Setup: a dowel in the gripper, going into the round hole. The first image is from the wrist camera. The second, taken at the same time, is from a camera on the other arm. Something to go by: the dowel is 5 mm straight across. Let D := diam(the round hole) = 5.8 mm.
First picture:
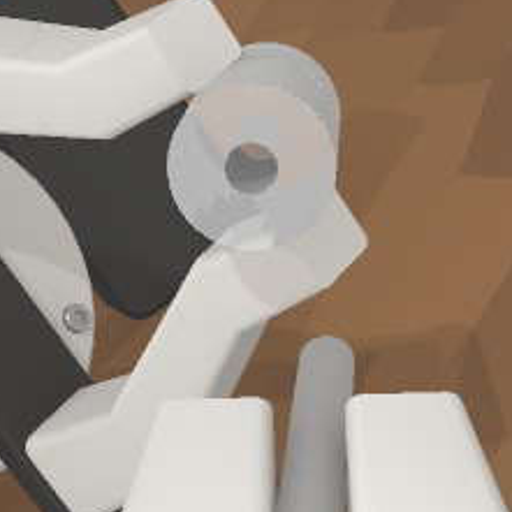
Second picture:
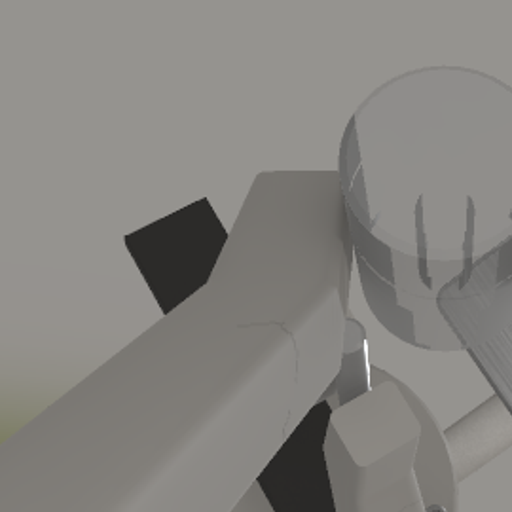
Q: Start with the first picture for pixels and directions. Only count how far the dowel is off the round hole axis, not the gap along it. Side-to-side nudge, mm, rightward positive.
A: -9.3 mm

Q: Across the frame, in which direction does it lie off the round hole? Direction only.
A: right

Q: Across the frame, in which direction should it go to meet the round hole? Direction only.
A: left

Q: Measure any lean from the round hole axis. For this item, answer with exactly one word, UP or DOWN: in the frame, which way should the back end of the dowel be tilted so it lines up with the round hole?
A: UP

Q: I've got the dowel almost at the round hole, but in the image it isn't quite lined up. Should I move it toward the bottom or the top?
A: top

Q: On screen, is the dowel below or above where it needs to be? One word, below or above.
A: below

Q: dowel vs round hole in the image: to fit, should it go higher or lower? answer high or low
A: high
